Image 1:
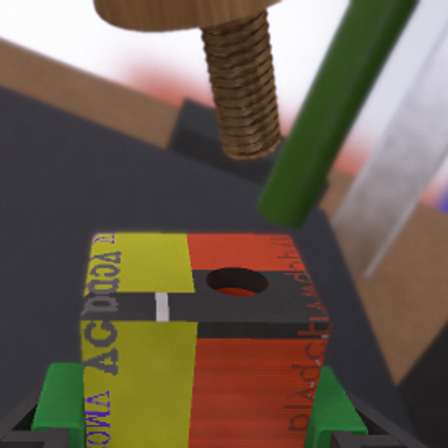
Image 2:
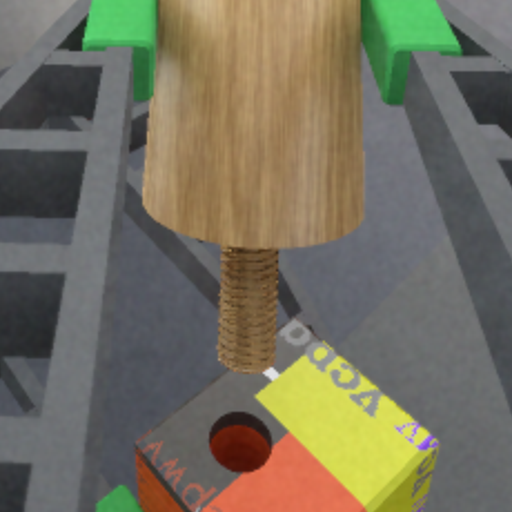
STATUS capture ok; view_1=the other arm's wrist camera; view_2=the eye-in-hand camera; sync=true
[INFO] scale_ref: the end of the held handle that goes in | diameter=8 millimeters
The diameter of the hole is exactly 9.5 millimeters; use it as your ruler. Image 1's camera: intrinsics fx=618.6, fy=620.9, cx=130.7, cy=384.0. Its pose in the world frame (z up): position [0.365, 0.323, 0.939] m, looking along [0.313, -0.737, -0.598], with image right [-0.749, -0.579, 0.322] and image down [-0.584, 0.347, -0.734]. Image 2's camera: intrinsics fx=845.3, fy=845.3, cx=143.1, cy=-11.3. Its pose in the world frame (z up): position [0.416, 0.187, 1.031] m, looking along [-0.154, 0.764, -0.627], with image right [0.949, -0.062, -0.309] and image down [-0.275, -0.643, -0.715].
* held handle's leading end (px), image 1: (252, 143)
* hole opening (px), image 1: (236, 281)
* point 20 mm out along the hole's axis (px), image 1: (252, 144)
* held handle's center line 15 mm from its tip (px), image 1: (234, 28)
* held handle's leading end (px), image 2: (246, 358)
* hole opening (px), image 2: (240, 441)
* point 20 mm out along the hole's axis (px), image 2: (243, 356)
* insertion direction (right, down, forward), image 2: [0.04, 0.86, 0.52]
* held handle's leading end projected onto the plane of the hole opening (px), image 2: (242, 443)
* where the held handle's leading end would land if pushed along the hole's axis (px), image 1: (236, 279)
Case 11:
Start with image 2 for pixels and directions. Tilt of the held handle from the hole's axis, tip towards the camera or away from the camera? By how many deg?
towards, 24°
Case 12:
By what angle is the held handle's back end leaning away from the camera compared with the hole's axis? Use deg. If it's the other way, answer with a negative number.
+24
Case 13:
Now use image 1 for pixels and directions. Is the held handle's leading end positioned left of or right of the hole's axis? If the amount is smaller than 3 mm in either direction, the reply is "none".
none
